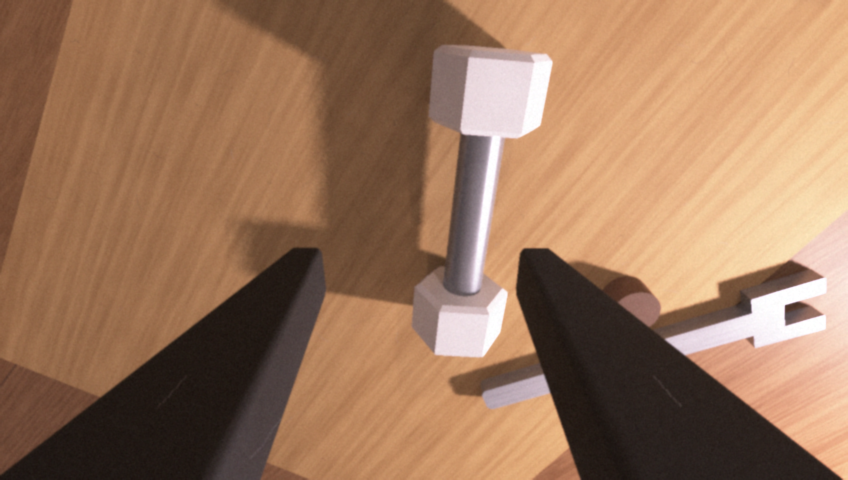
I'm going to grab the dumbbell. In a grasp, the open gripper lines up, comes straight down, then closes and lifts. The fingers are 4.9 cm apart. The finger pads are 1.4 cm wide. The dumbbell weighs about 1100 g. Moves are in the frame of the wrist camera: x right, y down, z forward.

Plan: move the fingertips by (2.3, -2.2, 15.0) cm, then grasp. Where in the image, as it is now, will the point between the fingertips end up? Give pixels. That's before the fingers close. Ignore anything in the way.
(462, 216)

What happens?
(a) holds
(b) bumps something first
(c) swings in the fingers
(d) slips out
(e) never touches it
a

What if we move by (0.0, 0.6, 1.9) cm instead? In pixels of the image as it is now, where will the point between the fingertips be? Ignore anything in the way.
(421, 285)

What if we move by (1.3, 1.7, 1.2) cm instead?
(467, 329)

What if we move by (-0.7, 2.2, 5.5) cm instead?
(403, 318)

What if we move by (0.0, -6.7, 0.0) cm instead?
(421, 5)
